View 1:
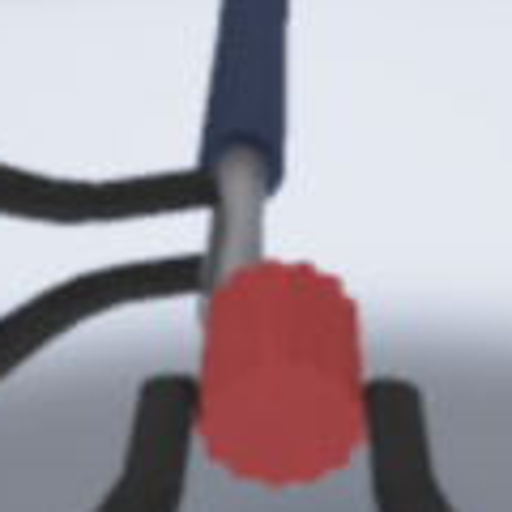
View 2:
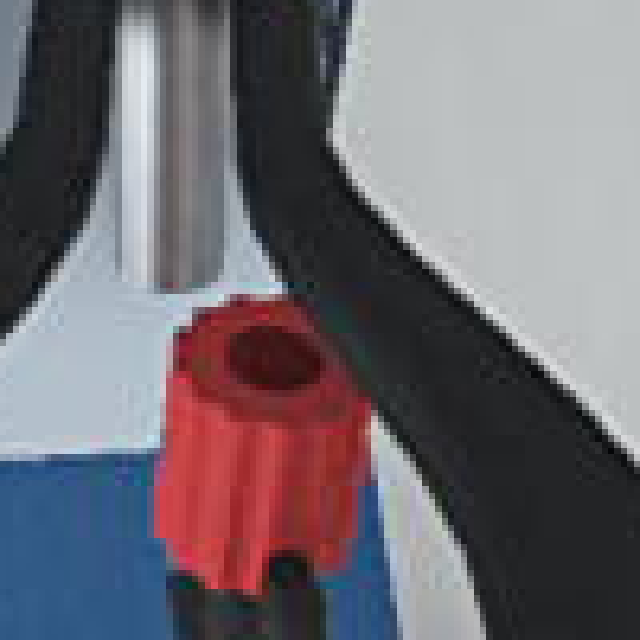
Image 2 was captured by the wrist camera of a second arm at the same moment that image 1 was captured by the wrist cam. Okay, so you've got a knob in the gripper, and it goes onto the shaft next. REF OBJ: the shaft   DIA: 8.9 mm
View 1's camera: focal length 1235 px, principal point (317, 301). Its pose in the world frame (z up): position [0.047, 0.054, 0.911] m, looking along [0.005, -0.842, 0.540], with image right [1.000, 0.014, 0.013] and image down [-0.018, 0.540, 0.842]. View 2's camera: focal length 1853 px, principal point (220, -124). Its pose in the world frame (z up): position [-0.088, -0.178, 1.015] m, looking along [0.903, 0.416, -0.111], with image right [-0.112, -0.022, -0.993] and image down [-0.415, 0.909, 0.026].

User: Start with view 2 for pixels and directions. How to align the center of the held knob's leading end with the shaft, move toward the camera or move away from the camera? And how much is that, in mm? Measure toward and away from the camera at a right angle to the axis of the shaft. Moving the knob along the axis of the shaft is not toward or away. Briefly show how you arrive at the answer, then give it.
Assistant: View 2: leading end at (274, 358), shaft at (170, 262)
View 1: leading end at (282, 320), shaft at (228, 315)
Let g be the gap along the axis, d the offset away from view 2's camera, and s the offset to the right in view 2
s ≈ 9.0 mm
In view 2 it looks 8.4 mm out along the axis: 0.81 g - 0.59 d + 0.02 s = 8.4
In view 1 it looks 6.5 mm across the axis (right is positive): 0.97 d - 0.25 s = 6.5
Solving: g = 16.7 mm, d = 9.0 mm
So: Toward, 9.0 mm
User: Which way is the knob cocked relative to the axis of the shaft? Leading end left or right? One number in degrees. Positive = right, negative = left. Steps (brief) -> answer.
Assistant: Leading end at (274, 358)
10 mm back along its center line: (261, 446)
If it were straight, that would be at (270, 446)
The difference has a component of 8.3 px left
At about 10.92 px/mm, that's 8.3 / 10.92 = 0.8 mm
Its rear end leans asin(0.8 / 10) = 5° that way, so its leading end points right
So: +5
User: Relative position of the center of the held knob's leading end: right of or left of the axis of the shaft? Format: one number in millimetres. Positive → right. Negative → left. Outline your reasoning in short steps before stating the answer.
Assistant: Leading end at (274, 358), shaft at (170, 262)
Gap along the axis ≈ 16.8 mm
Pushed straight on, it lands at (280, 201)
Its miss has a component of 108.3 px right
Scale that way ≈ 11.99 px/mm
Offset = 108.3 / 11.99 = 9.0 mm
So: +9.0
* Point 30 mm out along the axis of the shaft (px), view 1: (216, 456)
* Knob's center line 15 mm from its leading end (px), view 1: (281, 403)
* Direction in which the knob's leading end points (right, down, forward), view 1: [-0.02, -0.60, 0.80]
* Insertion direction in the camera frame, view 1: [-0.01, -0.54, 0.84]
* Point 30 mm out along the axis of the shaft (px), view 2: (166, 542)
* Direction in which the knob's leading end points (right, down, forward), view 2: [0.10, -0.91, -0.41]
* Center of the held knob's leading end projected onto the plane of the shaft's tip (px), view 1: (283, 250)
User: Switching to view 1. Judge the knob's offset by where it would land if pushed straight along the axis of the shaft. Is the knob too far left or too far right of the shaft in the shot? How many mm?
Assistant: Right, 6.9 mm
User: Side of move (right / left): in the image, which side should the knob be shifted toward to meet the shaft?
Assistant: Left
